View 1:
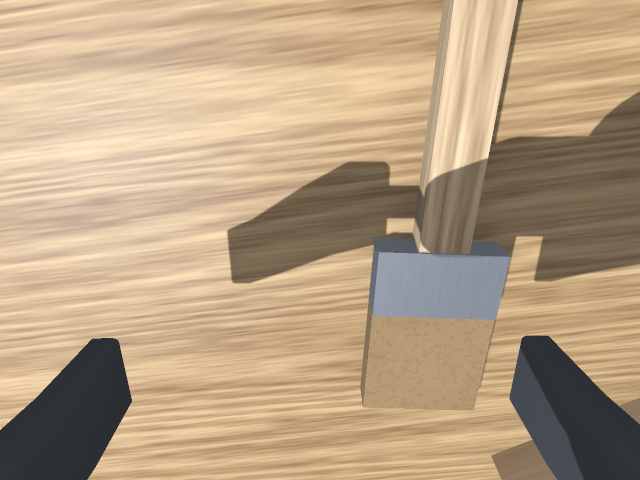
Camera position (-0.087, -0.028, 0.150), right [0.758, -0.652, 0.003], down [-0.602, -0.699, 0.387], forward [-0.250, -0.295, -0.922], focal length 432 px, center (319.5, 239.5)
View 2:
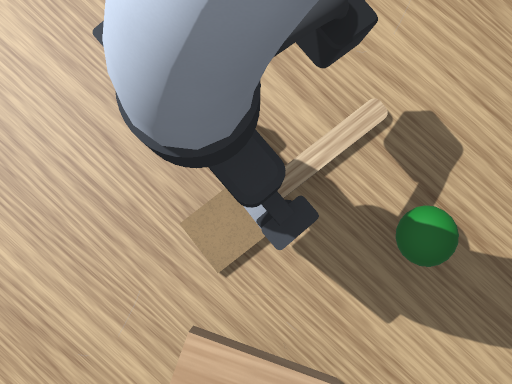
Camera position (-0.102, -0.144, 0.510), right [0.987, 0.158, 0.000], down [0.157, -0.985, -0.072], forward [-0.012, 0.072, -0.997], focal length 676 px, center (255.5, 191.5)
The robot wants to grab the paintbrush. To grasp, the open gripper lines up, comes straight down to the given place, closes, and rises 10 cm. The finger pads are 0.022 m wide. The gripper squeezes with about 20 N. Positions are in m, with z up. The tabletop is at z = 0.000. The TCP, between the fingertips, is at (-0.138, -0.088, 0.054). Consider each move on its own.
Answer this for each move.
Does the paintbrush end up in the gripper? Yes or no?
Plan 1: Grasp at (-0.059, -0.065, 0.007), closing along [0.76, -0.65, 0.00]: Yes
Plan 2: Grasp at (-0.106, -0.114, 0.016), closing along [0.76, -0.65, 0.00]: No
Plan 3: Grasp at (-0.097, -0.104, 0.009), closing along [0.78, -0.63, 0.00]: Yes
